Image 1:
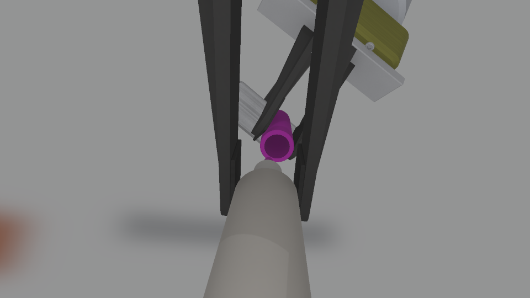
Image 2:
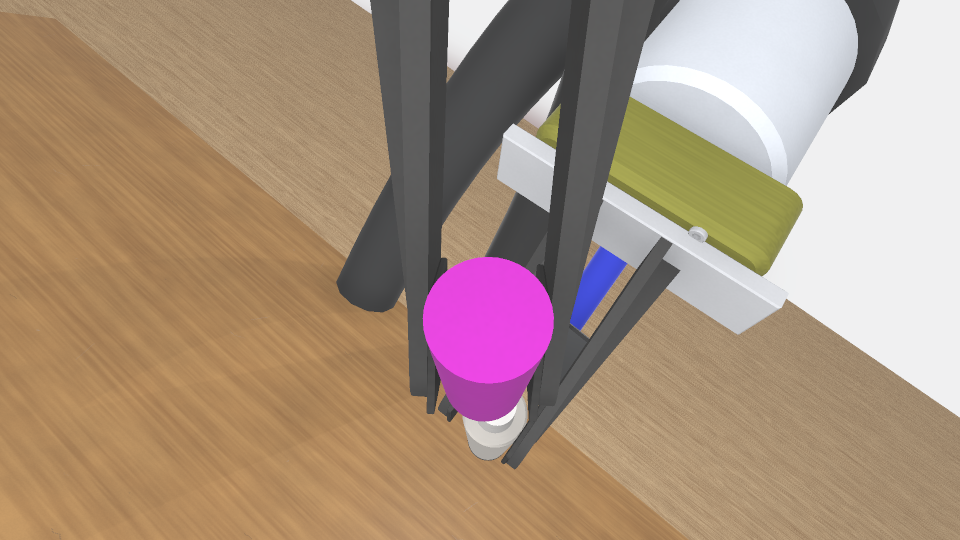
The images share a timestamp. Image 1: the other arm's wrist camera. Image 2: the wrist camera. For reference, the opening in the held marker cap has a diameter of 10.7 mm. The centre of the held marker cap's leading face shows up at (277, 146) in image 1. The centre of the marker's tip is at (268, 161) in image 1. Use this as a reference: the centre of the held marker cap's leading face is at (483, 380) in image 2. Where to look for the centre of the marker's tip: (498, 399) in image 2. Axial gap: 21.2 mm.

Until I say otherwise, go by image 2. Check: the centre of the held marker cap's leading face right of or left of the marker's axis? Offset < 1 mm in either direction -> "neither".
Left

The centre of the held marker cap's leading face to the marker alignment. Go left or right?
Right

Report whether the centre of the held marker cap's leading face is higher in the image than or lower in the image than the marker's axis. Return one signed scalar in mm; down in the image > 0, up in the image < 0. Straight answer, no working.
-0.5

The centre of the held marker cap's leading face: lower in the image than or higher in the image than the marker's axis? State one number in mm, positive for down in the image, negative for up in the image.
-0.5
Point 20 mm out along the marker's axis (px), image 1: (269, 143)
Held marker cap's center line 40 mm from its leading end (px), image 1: (277, 122)
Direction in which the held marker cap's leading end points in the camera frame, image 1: [-0.04, 0.33, -0.94]
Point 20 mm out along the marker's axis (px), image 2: (502, 384)
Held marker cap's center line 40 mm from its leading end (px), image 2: (488, 320)
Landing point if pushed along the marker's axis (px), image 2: (482, 397)
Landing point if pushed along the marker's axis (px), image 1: (276, 165)
